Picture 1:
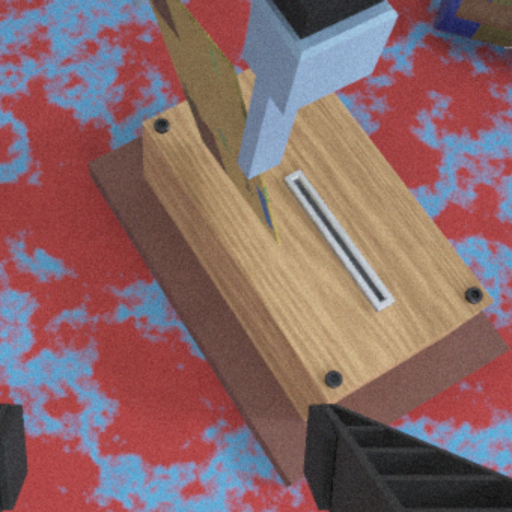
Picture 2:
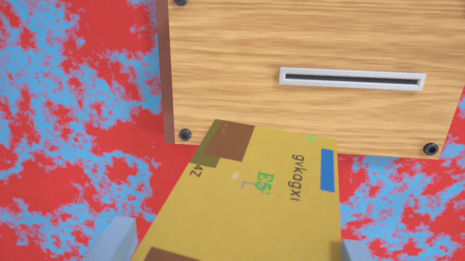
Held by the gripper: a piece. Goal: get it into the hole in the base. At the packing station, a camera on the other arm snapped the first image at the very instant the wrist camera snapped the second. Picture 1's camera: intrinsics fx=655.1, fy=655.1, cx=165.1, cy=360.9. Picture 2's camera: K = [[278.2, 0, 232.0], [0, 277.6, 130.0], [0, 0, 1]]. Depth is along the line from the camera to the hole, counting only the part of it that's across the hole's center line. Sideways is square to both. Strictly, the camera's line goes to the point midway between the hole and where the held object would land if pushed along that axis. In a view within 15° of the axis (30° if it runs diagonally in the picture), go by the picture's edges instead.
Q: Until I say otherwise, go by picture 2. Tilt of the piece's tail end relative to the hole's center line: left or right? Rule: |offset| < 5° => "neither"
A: Left

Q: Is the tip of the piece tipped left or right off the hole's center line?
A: Right

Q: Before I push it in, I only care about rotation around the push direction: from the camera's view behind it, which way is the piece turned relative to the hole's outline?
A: Clockwise

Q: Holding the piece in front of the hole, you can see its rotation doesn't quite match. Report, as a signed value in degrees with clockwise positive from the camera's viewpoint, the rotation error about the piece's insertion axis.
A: +1.7 degrees

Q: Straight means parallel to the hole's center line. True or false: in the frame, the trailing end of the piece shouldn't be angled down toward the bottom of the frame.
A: True

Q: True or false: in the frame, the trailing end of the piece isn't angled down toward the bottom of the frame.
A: False

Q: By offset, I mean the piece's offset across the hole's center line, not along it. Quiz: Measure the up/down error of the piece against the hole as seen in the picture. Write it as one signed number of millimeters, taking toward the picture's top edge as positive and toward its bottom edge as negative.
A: -21.7 mm

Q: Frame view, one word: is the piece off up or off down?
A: down
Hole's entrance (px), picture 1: [338, 237]
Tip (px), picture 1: [240, 191]
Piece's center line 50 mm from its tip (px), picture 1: [209, 98]
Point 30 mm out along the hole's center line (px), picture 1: [363, 194]
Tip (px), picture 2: [273, 129]
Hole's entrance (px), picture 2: [350, 79]
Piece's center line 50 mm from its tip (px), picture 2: [248, 220]
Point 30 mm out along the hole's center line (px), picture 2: [380, 98]
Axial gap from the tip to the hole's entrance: 5.1 mm
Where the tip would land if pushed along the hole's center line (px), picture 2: [272, 125]
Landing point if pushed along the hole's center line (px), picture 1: [238, 198]

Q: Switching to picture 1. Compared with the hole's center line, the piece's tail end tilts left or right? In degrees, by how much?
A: Left, 16.8°

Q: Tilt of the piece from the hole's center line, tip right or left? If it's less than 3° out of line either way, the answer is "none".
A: Right
